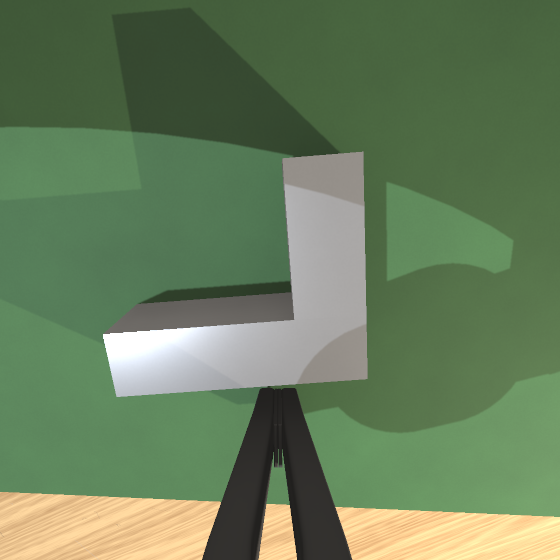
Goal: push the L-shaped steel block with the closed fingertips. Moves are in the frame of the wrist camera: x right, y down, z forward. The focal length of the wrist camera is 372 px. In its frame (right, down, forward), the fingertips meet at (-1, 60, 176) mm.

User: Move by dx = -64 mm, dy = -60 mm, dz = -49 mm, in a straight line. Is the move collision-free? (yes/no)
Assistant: no

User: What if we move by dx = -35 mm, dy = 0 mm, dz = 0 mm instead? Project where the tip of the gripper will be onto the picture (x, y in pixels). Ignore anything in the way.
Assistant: (204, 407)
